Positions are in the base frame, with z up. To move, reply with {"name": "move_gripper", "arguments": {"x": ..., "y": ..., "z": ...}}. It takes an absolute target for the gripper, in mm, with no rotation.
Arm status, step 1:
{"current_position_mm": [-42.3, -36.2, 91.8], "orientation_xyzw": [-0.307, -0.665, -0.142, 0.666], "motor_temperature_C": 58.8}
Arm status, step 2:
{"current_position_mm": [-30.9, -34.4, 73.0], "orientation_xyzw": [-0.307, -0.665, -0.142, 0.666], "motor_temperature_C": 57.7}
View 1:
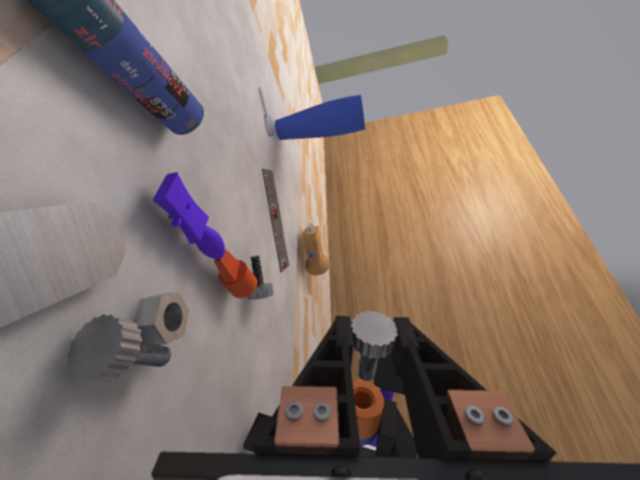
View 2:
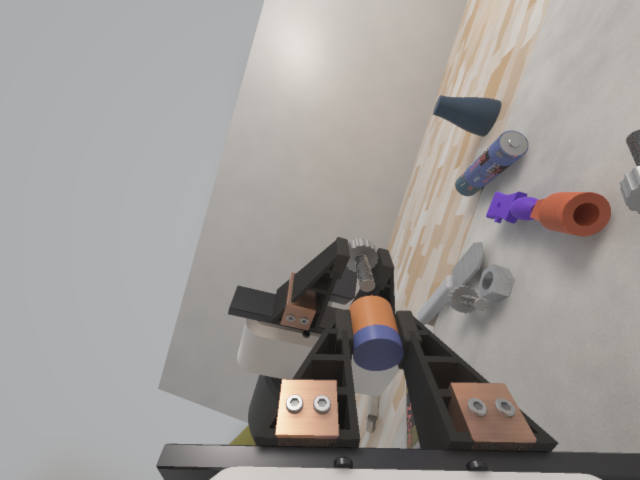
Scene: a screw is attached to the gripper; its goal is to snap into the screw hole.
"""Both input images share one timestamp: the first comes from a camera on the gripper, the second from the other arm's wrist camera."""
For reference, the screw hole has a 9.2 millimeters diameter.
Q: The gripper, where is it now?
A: [-30.9, -34.4, 73.0]
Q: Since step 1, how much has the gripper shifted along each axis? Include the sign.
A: [11.4, 1.8, -18.8]
